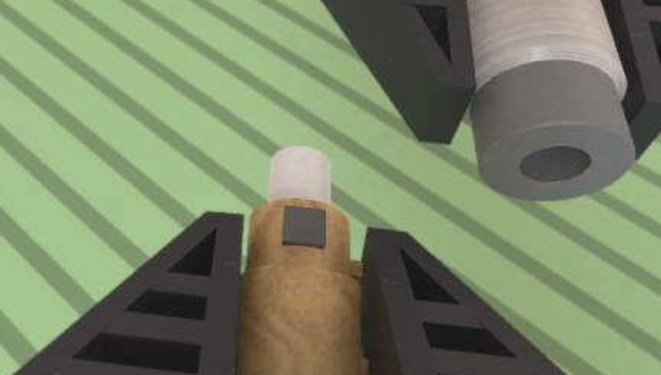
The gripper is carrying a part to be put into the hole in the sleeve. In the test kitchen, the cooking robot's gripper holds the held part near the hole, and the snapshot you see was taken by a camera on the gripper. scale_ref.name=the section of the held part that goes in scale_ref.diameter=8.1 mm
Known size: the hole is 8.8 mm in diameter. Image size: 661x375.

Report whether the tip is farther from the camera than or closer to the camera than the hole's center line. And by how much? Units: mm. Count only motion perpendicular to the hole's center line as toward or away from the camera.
Closer, 11.1 mm
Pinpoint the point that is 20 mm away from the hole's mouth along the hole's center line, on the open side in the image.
(586, 303)
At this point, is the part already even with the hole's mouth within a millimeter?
No
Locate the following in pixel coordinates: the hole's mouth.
(554, 165)
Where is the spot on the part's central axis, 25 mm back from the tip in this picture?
(295, 340)
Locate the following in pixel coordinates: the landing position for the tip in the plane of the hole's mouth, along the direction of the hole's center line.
(300, 137)
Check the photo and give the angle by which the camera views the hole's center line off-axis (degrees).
57°
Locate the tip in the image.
(300, 162)
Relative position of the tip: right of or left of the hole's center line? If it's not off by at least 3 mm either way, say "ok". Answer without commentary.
Left
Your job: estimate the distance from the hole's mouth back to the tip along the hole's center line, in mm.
4.2 mm
